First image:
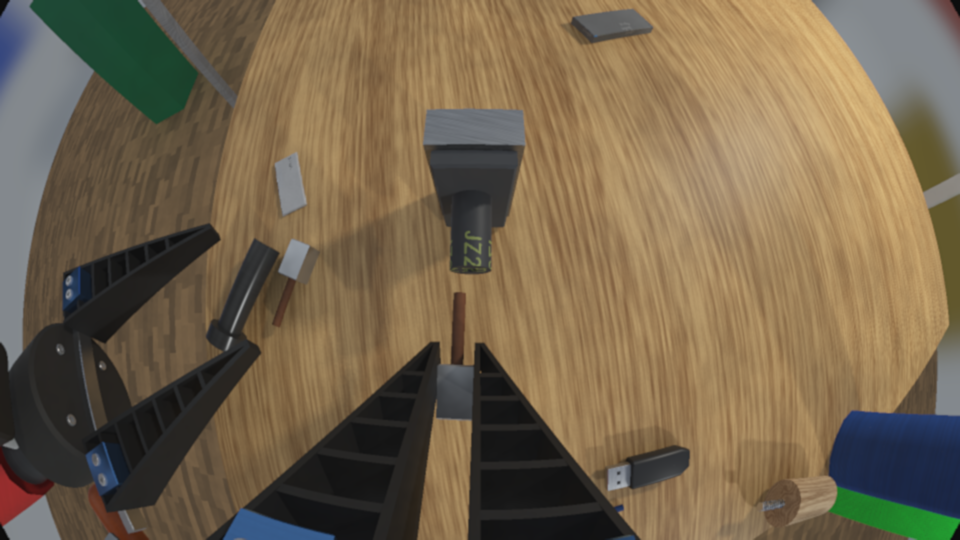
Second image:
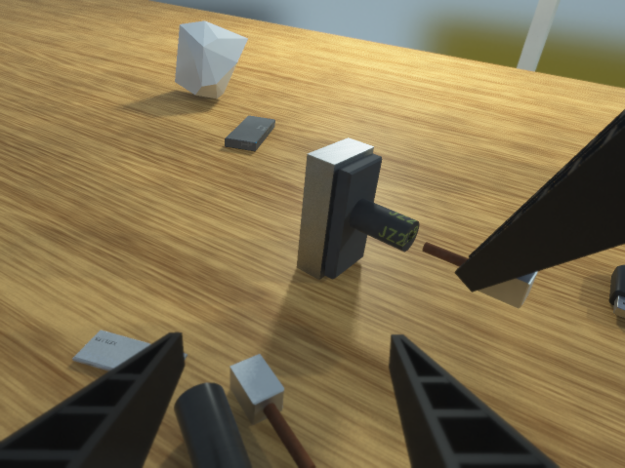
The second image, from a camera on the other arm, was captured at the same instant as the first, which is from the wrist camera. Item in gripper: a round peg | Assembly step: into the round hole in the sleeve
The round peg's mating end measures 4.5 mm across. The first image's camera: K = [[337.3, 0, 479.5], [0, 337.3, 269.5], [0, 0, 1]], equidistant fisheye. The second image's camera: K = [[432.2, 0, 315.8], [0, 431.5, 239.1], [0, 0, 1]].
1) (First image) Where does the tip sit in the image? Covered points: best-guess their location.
(459, 293)
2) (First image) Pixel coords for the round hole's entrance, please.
(470, 270)
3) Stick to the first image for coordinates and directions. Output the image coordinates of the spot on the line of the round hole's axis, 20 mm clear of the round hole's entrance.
(469, 326)
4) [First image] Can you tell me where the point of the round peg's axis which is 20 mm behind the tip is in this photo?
(457, 350)
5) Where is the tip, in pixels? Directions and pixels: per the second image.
(424, 246)
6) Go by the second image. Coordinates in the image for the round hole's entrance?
(410, 236)
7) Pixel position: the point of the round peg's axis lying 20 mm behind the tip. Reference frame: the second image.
(469, 265)
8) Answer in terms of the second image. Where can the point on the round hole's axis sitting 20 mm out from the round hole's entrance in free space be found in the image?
(453, 255)
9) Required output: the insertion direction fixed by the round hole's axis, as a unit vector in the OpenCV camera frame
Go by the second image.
[-0.79, -0.40, 0.47]
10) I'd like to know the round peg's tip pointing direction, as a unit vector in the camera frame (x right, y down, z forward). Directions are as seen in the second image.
[-0.78, -0.37, 0.51]
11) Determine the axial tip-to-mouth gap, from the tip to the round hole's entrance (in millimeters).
8
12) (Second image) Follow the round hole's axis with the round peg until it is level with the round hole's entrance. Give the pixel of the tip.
(407, 238)
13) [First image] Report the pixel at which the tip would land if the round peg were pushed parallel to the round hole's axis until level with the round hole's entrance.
(460, 269)
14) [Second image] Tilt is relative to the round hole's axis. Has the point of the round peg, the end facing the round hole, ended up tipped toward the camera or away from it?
Away from it
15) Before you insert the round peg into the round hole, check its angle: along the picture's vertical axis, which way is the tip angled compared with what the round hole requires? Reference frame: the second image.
Down
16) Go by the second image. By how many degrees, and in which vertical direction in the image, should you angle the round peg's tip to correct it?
2° up
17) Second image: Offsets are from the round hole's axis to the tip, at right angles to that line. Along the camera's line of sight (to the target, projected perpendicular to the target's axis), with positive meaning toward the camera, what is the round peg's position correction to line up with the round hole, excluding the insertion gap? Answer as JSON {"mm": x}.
{"mm": -3}
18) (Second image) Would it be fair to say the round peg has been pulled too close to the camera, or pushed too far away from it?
pulled
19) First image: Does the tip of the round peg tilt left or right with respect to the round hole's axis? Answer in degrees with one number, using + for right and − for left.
1
